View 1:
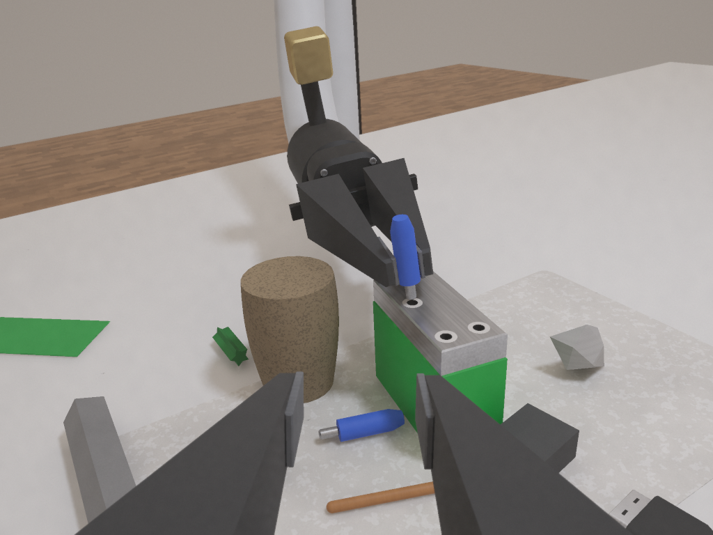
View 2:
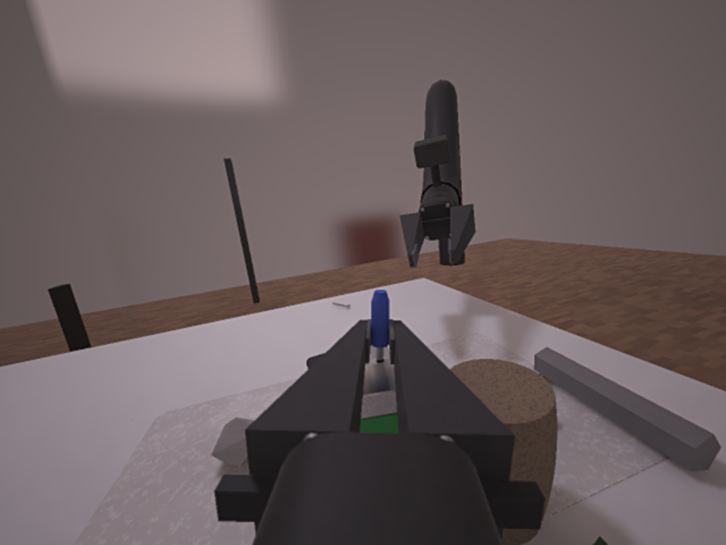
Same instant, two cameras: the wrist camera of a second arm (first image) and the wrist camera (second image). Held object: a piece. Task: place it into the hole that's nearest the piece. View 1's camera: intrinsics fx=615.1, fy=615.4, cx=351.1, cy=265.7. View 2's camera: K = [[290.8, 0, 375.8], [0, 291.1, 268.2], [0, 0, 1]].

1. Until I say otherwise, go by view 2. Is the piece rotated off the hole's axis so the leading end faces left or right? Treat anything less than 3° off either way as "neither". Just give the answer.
left

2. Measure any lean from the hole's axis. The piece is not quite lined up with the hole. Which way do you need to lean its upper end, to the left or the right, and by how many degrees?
To the left, 7°

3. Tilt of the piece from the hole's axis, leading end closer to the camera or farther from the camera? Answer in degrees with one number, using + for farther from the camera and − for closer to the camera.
0

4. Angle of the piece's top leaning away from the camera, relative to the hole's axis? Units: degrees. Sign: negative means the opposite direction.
0

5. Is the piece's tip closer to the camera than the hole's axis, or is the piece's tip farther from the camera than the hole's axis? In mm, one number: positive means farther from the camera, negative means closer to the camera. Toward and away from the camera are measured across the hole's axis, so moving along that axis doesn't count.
-1.3
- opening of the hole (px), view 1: (412, 302)
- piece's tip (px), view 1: (411, 298)
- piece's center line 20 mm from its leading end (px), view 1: (407, 265)
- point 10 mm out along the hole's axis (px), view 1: (412, 286)
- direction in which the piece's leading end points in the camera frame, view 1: [0.16, 0.87, 0.46]
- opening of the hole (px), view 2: (380, 360)
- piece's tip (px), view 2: (379, 358)
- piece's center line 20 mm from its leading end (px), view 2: (380, 331)
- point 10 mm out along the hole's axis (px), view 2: (378, 347)
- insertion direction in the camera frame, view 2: [0.11, 0.97, 0.21]
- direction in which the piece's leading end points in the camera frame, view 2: [-0.01, 0.98, 0.21]
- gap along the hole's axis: 2.2 mm
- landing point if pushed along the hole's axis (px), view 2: (380, 361)
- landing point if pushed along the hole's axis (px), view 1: (411, 301)
